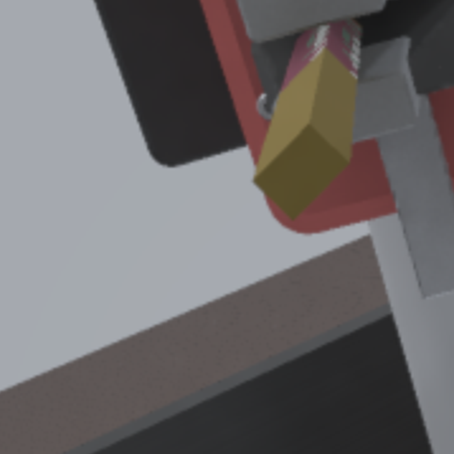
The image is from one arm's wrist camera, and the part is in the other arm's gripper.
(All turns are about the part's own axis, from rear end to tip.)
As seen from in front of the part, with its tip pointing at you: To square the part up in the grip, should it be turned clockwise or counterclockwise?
clockwise
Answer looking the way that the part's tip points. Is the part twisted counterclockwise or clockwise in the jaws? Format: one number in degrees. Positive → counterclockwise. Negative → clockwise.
-29
